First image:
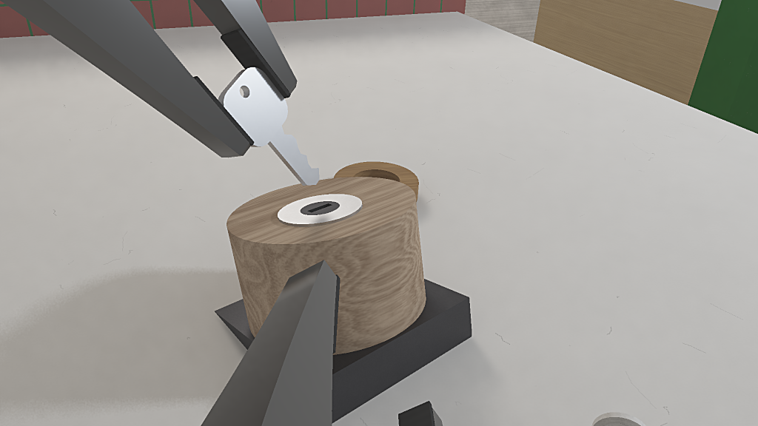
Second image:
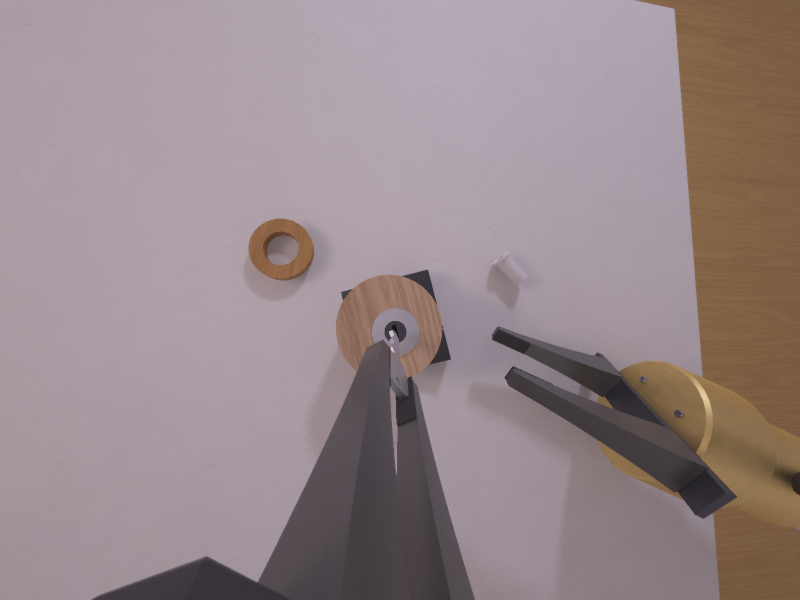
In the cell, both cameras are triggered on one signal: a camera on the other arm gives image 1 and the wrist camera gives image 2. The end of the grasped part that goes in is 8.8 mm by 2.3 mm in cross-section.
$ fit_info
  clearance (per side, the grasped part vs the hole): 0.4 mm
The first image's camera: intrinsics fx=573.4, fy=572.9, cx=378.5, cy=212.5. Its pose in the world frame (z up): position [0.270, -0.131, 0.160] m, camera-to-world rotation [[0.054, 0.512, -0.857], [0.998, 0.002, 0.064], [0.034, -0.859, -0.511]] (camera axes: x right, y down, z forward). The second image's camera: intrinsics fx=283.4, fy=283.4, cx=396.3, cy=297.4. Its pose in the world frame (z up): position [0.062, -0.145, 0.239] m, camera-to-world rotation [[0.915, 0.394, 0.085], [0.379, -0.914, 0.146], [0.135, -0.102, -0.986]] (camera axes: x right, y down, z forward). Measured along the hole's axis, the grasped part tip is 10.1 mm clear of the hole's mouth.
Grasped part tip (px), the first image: [315, 182]
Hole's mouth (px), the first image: [319, 208]
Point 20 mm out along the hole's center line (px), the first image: [311, 155]
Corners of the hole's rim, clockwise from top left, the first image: [307, 211], [328, 203], [332, 205], [311, 212]
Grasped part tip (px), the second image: [393, 333]
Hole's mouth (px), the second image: [395, 331]
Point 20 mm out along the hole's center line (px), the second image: [391, 334]
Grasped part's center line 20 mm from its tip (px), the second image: [394, 353]
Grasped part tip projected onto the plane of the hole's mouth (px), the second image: [395, 332]
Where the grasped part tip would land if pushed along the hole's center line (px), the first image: [319, 208]
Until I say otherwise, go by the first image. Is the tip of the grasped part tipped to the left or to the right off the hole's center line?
Right
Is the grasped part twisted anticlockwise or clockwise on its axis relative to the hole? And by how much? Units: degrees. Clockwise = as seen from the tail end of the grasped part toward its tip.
15° anticlockwise
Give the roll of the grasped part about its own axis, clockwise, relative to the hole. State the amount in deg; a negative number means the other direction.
-15
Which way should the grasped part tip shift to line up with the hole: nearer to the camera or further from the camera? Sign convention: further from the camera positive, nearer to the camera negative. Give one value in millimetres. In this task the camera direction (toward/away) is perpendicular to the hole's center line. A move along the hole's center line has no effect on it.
0.0
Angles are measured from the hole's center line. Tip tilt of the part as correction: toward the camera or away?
As correction, the tip should be tilted 16° toward the camera.
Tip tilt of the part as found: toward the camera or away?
As found, the tip is tilted 16° away from the camera.
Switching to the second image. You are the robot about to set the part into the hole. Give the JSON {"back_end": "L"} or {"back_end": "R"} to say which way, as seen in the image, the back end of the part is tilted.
{"back_end": "R"}
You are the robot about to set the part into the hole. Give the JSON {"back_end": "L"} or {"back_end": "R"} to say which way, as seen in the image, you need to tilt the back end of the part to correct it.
{"back_end": "L"}
